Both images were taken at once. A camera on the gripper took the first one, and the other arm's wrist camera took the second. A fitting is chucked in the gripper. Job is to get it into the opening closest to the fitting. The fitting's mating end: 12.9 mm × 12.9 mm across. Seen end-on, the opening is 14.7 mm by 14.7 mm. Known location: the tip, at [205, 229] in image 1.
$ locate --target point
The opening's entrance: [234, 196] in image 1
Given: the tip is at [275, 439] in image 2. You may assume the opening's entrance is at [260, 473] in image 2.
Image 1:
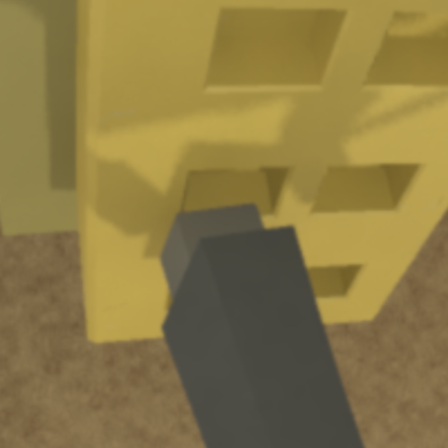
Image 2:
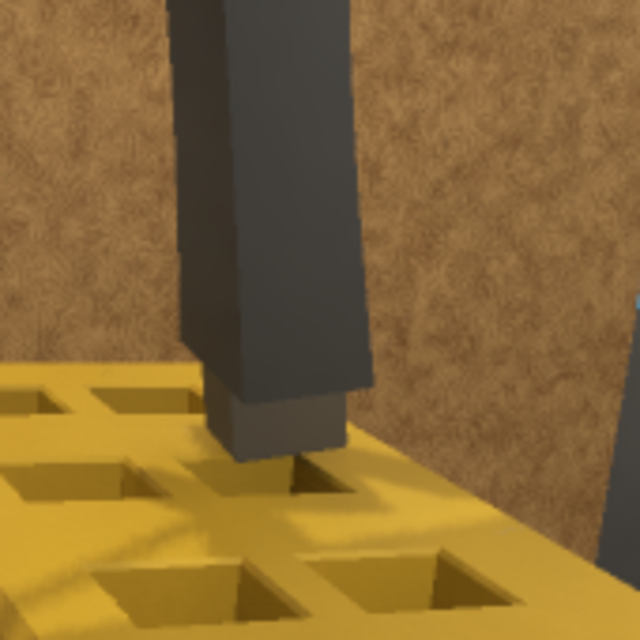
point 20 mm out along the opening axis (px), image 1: [253, 317]
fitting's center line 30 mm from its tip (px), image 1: [266, 407]
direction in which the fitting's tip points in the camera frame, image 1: [-0.34, -0.89, 0.29]
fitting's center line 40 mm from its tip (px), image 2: [256, 74]
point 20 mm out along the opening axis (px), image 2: [278, 291]
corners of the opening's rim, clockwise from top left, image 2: [174, 456], [294, 453], [350, 490], [223, 494]
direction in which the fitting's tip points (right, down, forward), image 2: [0.06, 0.93, 0.36]
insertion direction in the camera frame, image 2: [-0.09, 0.95, 0.30]
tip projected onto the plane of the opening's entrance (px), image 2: [273, 457]
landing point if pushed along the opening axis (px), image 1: [204, 216]

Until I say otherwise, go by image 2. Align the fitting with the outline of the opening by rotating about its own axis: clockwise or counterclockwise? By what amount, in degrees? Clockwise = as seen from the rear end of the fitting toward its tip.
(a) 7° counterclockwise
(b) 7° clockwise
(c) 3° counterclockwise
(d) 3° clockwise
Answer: a

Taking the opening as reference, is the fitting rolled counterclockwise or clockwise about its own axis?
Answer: clockwise

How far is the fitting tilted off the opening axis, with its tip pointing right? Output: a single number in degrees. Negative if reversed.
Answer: 8

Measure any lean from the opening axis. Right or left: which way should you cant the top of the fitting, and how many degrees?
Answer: Right, 8 degrees

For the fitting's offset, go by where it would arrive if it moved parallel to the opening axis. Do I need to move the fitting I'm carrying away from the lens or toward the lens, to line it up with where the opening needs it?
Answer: I need to move it toward the lens.

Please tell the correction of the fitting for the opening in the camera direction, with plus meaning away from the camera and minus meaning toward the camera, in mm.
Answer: -6.9 mm

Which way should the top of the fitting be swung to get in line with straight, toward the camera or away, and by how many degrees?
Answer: Away from the camera, 4°

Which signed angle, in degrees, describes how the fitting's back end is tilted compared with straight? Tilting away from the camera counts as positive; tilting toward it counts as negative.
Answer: -4°

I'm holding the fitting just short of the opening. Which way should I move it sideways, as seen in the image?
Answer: Left.

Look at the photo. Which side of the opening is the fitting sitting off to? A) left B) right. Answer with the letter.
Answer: B
